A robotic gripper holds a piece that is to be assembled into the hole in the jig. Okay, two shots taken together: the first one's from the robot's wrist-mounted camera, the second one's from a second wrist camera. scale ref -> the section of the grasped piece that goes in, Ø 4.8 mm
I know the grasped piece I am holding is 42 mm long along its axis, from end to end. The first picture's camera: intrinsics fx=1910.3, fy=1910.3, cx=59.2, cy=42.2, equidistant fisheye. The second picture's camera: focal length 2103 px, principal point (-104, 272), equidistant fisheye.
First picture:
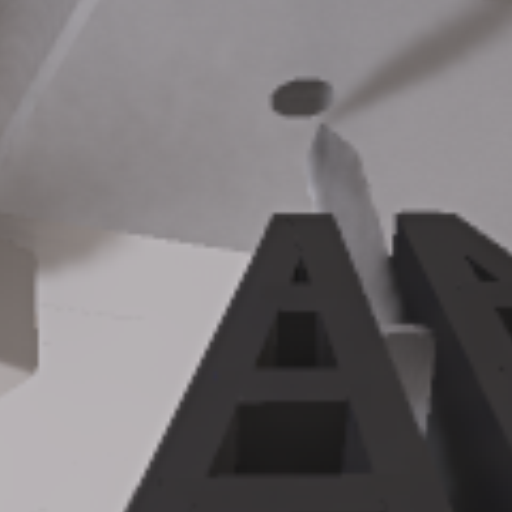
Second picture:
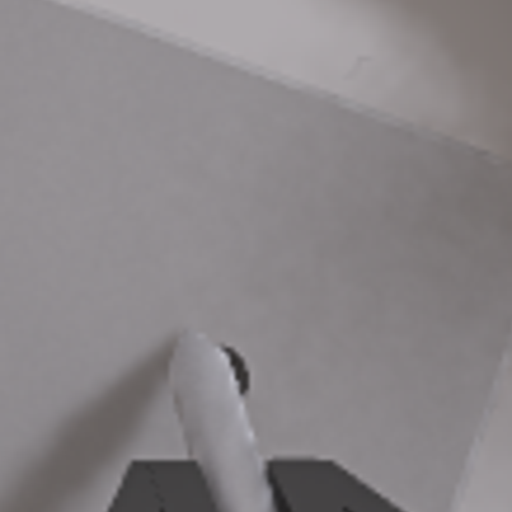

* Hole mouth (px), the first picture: (303, 98)
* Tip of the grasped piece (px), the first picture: (322, 127)
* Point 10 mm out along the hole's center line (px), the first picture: (316, 195)
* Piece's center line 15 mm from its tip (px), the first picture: (344, 209)
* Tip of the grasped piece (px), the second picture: (187, 330)
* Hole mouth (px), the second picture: (213, 380)
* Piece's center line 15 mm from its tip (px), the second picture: (213, 418)
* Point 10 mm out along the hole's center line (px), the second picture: (228, 377)
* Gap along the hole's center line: 0.3 mm
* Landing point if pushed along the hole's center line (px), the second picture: (187, 330)
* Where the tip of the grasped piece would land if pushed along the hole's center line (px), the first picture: (321, 124)
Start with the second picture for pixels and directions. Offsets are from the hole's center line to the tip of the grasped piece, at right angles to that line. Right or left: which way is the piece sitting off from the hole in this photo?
left
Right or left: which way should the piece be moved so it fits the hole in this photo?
right
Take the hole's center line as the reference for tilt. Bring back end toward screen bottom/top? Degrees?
Toward screen top, 28°
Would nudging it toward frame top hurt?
Yes
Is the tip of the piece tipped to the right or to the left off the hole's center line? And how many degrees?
Left, 2°
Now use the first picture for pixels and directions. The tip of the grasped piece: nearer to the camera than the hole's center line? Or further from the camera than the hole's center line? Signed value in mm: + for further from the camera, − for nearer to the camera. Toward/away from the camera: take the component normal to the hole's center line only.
4.2
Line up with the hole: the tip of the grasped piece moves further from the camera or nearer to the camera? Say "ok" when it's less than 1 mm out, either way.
Nearer
